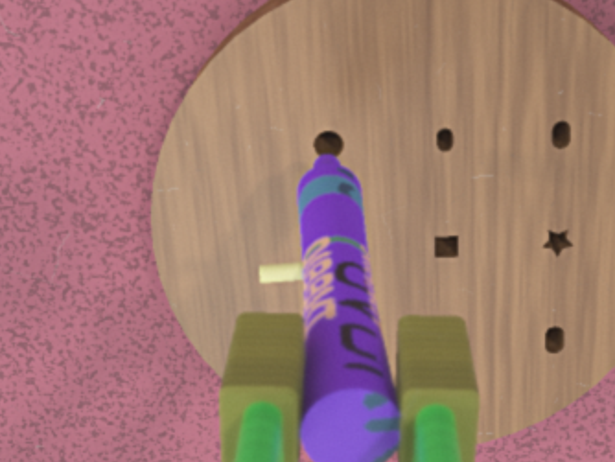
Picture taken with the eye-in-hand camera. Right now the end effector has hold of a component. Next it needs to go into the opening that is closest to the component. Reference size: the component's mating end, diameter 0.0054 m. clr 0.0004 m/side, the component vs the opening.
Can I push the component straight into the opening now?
No. Tilt the component's tail end 3.9° to the left, pivoting on its tip. Shift the component 2.0 mm further from the camera. Then push it straight in.
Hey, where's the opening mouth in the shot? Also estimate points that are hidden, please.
[328, 145]
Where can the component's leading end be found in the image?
[326, 167]
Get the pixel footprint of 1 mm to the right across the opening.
4.9
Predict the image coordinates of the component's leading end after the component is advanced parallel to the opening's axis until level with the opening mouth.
[329, 135]
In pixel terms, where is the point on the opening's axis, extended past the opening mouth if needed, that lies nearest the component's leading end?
[325, 177]
